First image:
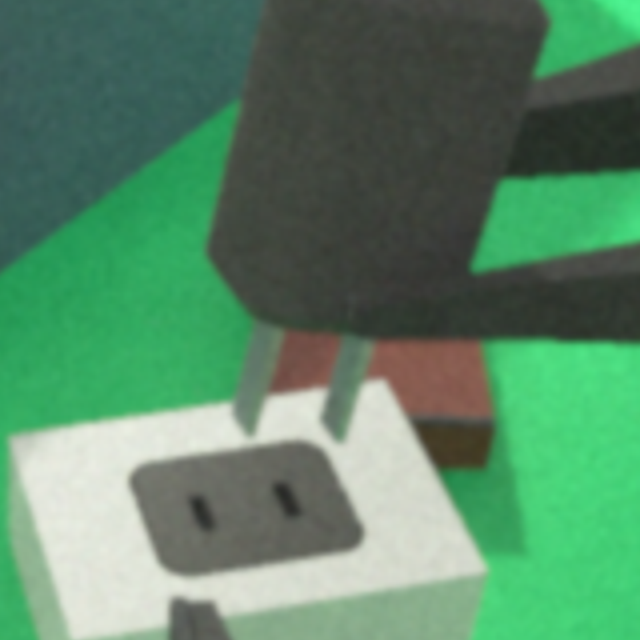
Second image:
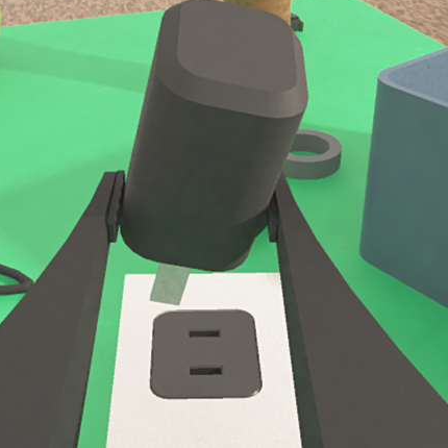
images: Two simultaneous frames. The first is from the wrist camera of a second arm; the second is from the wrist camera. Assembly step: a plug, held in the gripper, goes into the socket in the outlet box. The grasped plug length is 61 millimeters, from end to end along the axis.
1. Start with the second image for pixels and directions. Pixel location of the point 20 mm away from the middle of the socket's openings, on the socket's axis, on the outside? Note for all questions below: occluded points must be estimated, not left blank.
[205, 278]

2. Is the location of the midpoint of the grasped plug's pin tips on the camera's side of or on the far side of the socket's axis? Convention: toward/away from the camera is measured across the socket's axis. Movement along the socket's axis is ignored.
camera's side

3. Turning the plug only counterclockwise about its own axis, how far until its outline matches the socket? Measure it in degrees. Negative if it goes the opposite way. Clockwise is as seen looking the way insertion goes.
1

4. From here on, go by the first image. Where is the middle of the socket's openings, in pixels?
[244, 505]

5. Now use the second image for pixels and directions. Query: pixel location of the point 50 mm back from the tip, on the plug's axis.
[221, 93]

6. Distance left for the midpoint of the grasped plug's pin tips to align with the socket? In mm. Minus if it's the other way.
-8.3

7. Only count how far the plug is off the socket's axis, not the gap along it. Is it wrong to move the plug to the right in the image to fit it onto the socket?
No

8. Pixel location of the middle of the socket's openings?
[204, 350]

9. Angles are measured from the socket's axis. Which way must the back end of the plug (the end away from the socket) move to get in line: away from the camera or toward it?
Away from the camera

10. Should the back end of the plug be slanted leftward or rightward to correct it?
It should be slanted leftward.

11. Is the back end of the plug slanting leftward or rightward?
It slants rightward.

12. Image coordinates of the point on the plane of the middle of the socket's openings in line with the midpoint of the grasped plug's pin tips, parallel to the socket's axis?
[168, 355]

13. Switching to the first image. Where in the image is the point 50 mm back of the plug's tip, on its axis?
[393, 54]

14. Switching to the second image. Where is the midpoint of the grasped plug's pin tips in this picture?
[166, 278]

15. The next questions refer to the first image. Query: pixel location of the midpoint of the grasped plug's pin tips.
[286, 431]

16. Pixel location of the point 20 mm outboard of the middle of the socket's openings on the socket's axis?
[256, 399]

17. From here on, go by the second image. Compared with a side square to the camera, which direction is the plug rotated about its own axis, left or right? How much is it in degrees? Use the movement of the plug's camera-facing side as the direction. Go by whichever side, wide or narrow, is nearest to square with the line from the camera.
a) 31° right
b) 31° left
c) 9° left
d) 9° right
d

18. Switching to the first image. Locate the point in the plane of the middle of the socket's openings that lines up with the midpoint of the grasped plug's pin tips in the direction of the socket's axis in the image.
[271, 544]

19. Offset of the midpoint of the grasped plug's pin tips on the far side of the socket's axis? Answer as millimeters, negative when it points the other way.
-7.2

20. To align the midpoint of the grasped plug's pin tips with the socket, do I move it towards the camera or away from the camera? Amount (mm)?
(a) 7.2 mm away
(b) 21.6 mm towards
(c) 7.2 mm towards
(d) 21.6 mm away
a
